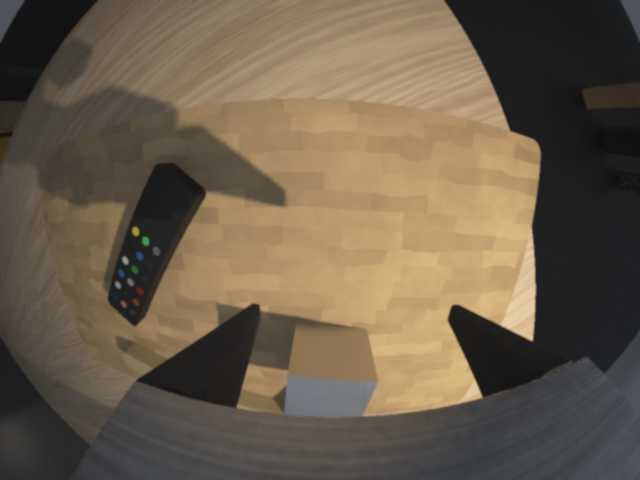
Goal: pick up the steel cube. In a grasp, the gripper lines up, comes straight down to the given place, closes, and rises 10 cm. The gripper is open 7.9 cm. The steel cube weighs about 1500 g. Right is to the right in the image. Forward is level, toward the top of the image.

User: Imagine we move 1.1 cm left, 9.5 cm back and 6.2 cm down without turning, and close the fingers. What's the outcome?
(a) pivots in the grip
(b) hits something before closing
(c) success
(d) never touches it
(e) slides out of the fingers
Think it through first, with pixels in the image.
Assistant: Open fingertips: [278, 364] and [375, 366]
Their height above the table: 1.9 cm
Way in: clear.
The fingers overlap it by 3.8 cm from their tips.
Width at the pads: 5.9 cm
Once gripped, the pads press on it about 5° from head-on.
Weight: about 1500 g
Center of mass: [326, 375], 0.1 cm horizontally from the middle of where it's gripped
The pads can hold that.
Answer: c

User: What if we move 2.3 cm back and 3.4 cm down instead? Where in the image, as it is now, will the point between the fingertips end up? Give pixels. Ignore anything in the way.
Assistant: [349, 315]

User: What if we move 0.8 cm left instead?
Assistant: [339, 316]
